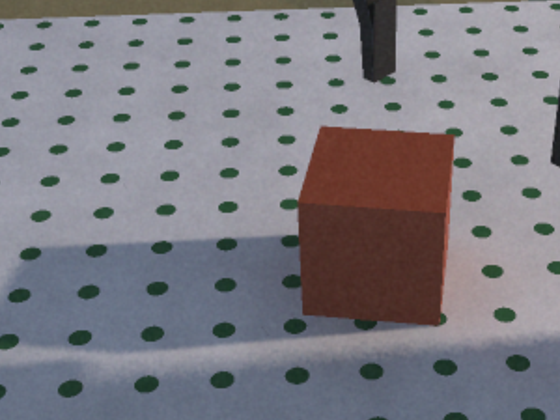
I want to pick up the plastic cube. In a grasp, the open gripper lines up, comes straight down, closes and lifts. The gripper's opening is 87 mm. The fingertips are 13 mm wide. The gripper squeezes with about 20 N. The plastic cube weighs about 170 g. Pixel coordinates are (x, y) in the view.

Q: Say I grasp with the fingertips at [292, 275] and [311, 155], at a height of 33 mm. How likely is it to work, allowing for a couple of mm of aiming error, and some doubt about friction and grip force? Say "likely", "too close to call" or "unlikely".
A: too close to call
